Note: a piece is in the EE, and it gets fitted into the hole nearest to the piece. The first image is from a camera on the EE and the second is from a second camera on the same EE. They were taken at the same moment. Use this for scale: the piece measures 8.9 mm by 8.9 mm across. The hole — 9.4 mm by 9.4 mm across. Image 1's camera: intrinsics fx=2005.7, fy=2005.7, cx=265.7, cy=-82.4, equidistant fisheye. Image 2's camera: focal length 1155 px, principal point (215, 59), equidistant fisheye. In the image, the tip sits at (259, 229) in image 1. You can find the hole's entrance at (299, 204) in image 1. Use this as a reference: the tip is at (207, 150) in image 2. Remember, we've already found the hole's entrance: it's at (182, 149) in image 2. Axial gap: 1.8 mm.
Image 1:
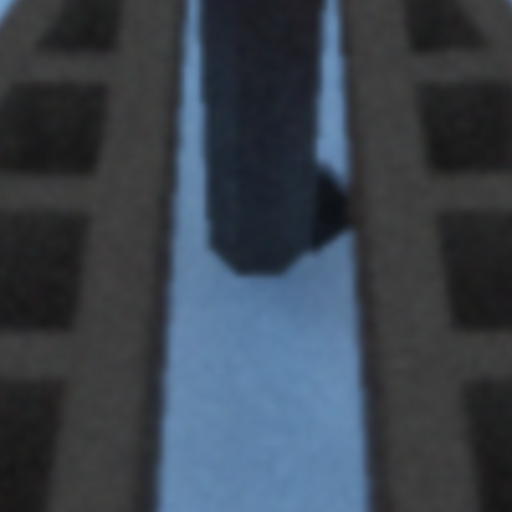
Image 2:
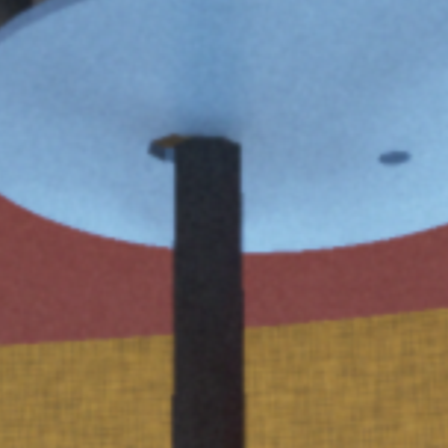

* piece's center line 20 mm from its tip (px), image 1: (260, 116)
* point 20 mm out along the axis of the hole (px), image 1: (302, 86)
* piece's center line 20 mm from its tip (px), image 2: (208, 293)
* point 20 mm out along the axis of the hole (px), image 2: (183, 288)
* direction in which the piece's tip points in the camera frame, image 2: [0.00, -0.87, 0.50]
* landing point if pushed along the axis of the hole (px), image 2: (207, 138)
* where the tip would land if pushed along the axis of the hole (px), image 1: (259, 238)

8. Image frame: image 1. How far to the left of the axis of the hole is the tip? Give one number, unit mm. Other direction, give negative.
3

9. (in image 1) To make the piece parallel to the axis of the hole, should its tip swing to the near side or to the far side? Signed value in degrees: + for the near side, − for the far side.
1

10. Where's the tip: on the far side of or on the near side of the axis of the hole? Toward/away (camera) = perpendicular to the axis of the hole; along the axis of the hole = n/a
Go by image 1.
near side

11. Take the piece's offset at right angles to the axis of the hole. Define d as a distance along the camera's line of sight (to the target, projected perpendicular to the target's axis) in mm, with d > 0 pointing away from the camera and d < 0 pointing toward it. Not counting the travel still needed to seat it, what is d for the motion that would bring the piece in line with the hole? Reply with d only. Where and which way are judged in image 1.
3

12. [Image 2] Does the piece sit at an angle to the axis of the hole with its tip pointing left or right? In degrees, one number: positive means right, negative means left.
1

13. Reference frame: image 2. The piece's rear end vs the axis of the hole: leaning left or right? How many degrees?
1° left

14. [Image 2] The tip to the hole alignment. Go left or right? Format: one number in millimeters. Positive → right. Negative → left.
-3

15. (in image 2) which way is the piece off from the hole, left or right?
right
